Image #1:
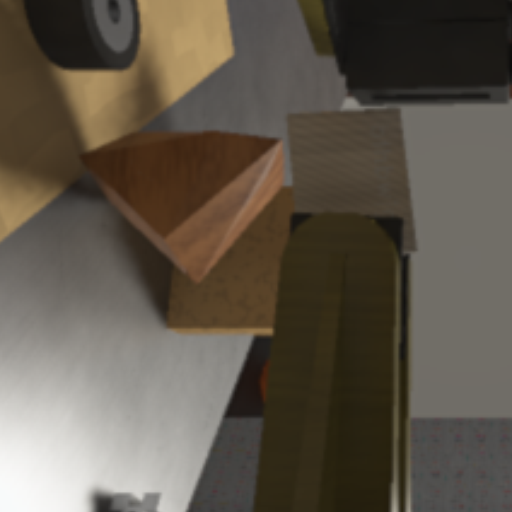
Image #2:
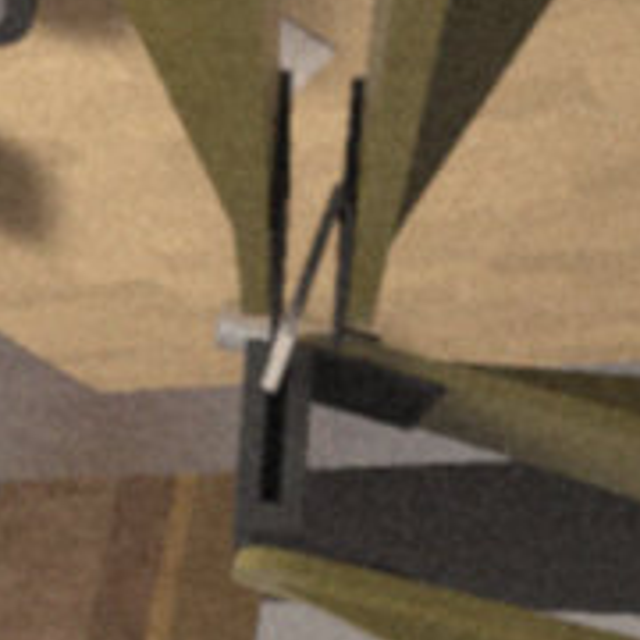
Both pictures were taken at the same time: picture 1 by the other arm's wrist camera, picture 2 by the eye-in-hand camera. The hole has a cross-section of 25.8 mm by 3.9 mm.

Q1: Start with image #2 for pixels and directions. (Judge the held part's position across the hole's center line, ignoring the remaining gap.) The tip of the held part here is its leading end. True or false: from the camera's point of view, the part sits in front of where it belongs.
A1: False

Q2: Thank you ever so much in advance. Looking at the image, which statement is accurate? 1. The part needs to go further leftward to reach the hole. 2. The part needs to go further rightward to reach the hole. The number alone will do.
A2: 1

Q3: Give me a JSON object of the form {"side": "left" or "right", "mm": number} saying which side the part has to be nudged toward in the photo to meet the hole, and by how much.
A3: {"side": "left", "mm": 2}

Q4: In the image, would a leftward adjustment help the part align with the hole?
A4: Yes

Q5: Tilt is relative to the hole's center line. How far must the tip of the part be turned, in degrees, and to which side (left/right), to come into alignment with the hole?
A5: 4 degrees, right

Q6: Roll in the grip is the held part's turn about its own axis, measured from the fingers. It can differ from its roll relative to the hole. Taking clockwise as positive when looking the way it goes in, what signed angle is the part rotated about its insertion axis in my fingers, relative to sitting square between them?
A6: 16°

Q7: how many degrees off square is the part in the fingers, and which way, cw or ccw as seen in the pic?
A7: 16° cw

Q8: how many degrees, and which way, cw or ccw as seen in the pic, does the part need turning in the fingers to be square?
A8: 16° ccw

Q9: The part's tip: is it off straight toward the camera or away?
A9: Away, by 8°.

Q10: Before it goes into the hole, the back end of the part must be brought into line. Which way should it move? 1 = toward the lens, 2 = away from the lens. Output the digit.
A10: 2

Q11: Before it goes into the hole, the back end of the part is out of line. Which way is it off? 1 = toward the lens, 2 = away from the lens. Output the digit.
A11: 1

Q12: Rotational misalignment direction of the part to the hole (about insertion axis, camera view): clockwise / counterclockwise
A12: clockwise

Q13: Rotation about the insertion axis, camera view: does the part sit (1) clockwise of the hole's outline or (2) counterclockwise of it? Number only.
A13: 1

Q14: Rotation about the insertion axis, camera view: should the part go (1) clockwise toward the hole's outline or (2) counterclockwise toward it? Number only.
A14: 2
